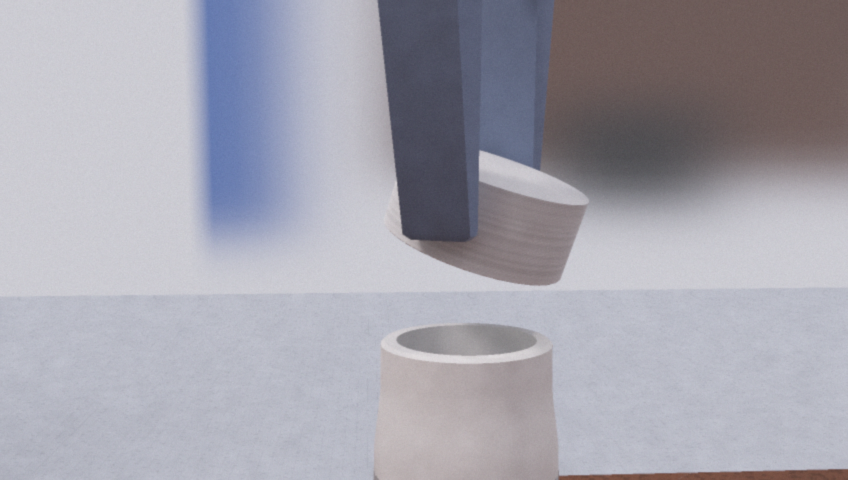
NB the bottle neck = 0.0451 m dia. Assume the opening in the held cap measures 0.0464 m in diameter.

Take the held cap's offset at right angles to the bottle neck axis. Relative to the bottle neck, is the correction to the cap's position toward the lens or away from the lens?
Toward the lens
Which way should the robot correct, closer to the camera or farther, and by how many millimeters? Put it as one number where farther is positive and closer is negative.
-7.7 mm
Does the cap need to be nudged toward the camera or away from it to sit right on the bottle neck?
Toward it
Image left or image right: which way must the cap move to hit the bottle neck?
Image left
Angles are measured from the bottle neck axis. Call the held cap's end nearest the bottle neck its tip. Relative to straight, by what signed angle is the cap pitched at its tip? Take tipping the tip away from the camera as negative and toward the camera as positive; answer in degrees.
-7.8°
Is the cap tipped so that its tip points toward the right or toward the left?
Its tip points toward the left.
